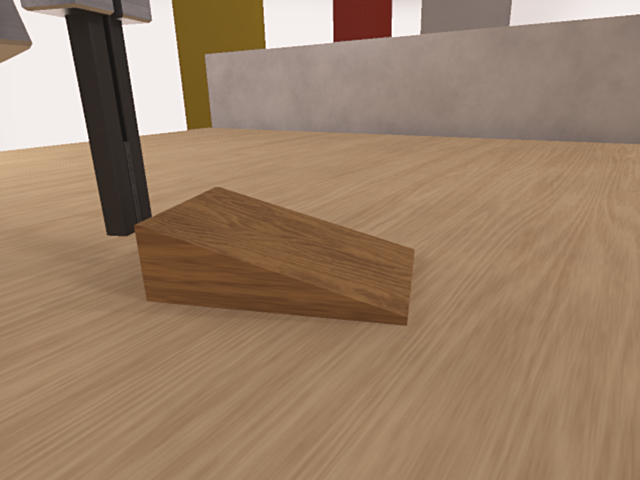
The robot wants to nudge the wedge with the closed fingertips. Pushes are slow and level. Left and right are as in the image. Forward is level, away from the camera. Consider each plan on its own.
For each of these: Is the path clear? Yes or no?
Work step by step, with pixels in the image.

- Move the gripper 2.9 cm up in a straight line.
Path of the gripper's tip: [130, 229] to [118, 159]
Height above the table: 1.6 cm to 4.4 cm
Nothing is in the way.
Answer: Yes

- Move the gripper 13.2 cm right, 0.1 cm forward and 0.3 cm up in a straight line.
Path of the gripper's tip: [130, 229] to [451, 214]
Height above the table: 1.6 cm to 1.8 cm
After 2.2 cm, a finger hits the wedge at [200, 194].
Answer: No
